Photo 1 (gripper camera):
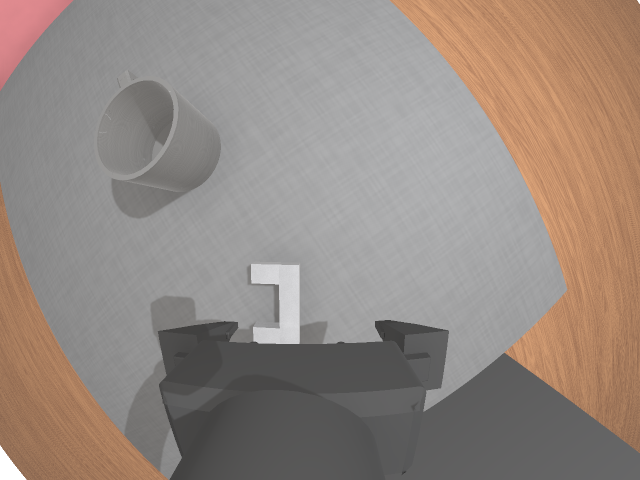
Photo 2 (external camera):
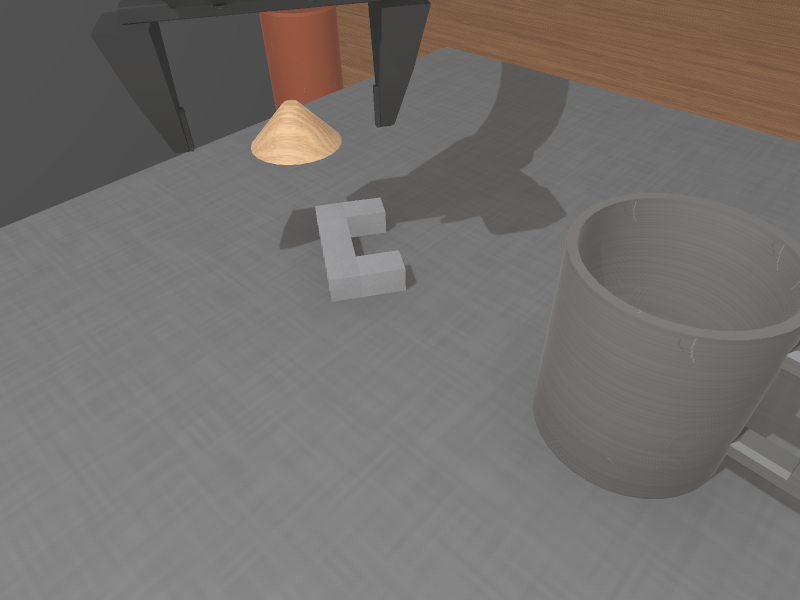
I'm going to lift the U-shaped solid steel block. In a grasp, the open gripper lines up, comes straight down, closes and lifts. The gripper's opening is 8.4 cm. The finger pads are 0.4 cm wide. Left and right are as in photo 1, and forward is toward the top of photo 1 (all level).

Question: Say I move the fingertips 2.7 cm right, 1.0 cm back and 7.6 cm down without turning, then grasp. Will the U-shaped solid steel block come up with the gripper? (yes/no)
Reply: no

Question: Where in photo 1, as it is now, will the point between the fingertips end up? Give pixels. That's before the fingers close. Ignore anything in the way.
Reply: [341, 306]

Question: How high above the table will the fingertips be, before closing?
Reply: 0.5 cm

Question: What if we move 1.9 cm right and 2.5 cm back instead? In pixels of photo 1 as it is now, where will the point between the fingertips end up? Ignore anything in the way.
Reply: [337, 361]

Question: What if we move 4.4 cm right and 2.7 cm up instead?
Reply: [388, 342]

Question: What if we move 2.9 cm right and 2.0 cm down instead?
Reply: [350, 315]

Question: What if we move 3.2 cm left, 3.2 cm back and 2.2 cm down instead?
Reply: [264, 355]

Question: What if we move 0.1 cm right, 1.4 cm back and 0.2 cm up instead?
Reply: [306, 348]

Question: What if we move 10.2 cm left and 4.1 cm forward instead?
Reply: [151, 256]

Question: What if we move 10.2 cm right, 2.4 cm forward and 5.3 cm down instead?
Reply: [435, 270]

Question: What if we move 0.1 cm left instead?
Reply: [304, 325]
